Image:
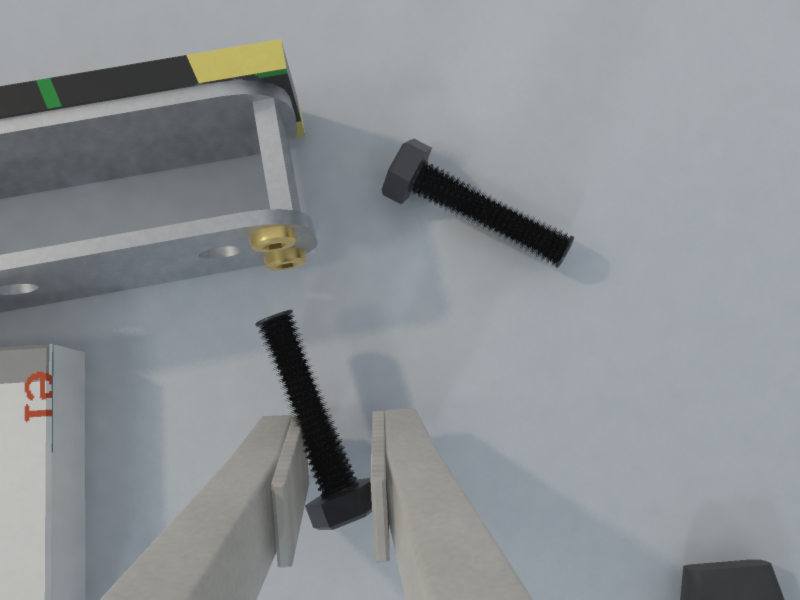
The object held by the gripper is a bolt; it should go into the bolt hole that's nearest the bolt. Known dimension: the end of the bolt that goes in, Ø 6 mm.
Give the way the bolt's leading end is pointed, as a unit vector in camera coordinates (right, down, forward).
[-0.36, -0.93, 0.05]
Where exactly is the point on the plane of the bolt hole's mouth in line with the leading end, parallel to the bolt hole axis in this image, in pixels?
(261, 244)
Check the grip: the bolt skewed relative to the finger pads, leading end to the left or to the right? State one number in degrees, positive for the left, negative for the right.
+18
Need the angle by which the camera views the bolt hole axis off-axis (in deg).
76°
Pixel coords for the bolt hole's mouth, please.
(221, 252)
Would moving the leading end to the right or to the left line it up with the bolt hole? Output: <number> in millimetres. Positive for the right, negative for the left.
-6.0
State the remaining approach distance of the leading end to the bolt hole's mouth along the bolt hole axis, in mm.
10.8 mm
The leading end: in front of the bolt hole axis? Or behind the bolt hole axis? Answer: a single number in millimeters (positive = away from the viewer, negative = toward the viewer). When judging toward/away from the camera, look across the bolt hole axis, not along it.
-1.2
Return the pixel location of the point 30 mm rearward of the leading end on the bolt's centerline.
(348, 512)
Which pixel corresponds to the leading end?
(273, 316)
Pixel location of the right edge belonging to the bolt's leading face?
(292, 309)
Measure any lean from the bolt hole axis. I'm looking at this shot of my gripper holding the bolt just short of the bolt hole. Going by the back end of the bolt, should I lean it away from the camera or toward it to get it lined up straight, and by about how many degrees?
Toward the camera, 4°
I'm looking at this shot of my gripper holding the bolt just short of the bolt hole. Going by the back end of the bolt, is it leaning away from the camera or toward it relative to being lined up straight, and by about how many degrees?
Away from the camera, 4°
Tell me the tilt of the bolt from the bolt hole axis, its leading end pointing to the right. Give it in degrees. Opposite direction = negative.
-11
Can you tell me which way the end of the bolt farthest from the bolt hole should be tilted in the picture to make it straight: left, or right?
Left
